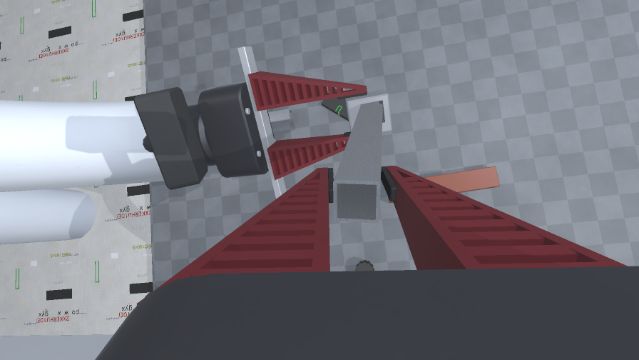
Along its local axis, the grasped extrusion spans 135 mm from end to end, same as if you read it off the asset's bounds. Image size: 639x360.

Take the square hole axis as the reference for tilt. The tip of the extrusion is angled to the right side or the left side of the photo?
It is angled to the right side.
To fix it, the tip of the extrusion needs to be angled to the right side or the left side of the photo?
It needs to be angled to the left side.
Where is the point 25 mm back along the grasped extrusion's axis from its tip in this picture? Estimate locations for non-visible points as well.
(370, 123)
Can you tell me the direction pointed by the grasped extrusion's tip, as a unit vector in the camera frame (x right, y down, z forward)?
[0.18, -0.39, 0.90]
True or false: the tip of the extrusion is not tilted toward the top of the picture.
False
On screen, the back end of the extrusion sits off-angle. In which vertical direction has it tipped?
Down
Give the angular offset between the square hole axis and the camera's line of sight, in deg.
13°
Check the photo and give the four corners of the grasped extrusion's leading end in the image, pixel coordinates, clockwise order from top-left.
(360, 103), (382, 103), (382, 125), (360, 125)
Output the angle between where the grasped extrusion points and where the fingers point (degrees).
9°
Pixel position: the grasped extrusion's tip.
(371, 114)
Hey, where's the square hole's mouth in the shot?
(372, 113)
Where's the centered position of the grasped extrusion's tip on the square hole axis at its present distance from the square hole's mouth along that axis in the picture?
(373, 114)
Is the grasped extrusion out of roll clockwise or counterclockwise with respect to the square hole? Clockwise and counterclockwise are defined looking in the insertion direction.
clockwise
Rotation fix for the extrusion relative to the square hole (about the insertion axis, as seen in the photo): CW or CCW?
CCW
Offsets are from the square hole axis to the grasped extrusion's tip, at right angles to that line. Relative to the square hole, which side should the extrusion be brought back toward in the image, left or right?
Right
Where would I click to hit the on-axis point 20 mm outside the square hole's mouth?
(376, 118)
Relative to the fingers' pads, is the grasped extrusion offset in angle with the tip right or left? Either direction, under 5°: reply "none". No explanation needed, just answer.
right
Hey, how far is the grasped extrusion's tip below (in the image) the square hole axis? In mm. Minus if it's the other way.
0.5
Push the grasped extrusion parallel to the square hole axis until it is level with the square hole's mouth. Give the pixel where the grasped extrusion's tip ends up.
(371, 114)
